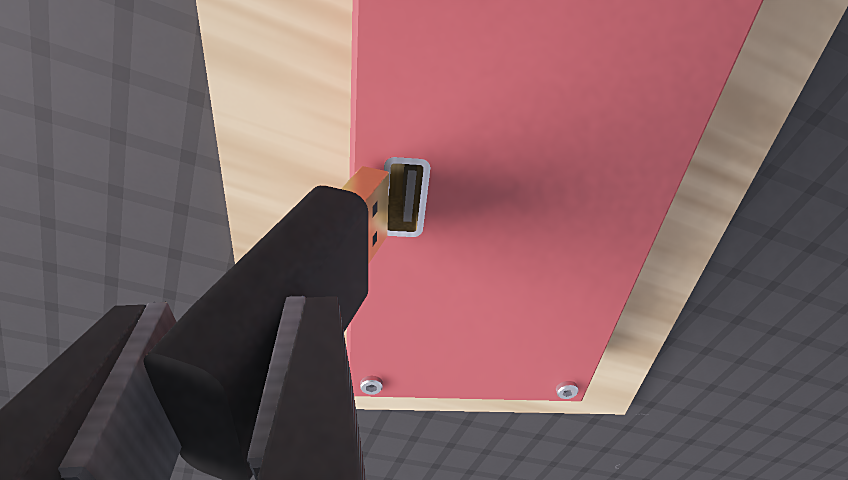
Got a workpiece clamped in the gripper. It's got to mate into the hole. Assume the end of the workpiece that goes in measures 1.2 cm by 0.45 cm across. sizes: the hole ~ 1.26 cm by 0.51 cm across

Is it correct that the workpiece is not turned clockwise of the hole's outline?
Yes
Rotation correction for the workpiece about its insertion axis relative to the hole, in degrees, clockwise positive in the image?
+2
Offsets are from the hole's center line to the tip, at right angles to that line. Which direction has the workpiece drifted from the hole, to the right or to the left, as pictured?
It has drifted to the left.
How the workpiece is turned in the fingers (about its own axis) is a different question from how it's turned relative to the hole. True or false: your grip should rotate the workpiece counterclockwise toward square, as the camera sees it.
True
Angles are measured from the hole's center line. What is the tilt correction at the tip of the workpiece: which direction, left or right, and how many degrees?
Left, 20°
